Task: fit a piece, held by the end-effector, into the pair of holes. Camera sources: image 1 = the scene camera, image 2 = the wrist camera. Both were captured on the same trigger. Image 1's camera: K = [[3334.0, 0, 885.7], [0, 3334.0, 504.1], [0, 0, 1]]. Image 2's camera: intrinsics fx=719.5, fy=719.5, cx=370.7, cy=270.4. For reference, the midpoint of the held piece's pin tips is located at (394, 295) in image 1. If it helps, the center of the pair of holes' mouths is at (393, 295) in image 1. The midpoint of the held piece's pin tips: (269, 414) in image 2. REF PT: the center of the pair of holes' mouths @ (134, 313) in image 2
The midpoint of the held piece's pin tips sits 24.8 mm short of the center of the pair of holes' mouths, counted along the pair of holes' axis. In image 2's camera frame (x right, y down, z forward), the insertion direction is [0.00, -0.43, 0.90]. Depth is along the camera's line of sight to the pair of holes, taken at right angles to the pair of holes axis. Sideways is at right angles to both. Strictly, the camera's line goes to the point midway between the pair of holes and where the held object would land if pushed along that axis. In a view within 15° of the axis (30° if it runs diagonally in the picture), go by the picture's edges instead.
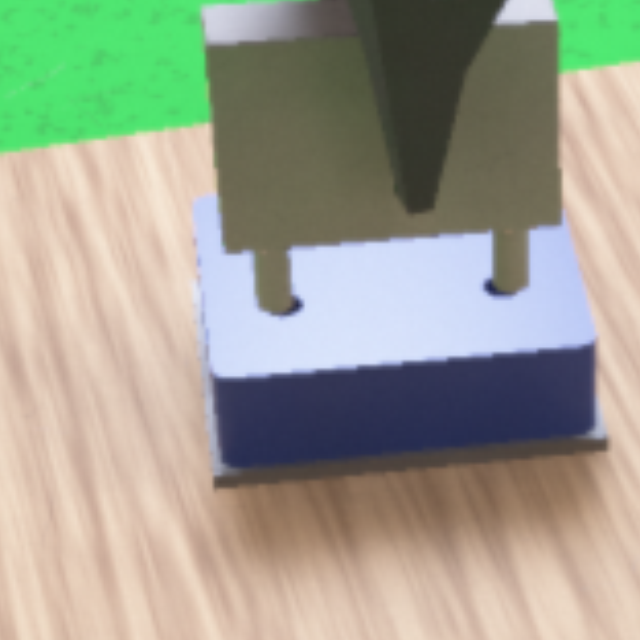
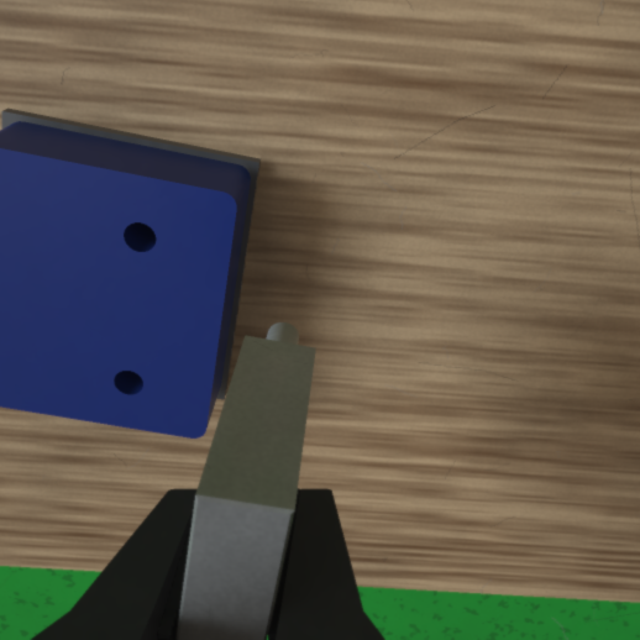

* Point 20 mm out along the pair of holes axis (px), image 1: (388, 201)
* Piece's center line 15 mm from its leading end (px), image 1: (390, 219)
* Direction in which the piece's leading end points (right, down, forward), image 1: [-0.05, 0.78, 0.63]
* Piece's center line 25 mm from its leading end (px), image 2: (250, 503)
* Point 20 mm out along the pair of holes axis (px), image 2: (104, 361)
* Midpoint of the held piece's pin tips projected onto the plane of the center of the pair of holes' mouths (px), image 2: (282, 350)
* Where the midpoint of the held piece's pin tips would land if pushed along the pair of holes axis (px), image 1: (400, 415)
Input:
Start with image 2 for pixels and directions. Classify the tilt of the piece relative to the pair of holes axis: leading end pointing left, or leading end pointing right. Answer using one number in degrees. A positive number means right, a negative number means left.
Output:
0
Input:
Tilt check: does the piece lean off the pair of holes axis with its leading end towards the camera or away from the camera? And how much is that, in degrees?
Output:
0°
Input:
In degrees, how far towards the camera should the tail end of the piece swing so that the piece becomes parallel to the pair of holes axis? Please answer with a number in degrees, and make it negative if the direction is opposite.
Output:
0
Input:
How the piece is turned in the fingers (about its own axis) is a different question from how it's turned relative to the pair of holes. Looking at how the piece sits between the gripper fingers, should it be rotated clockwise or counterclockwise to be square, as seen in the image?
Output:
Counterclockwise
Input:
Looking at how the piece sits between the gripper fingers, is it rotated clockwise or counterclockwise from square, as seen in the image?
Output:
Clockwise
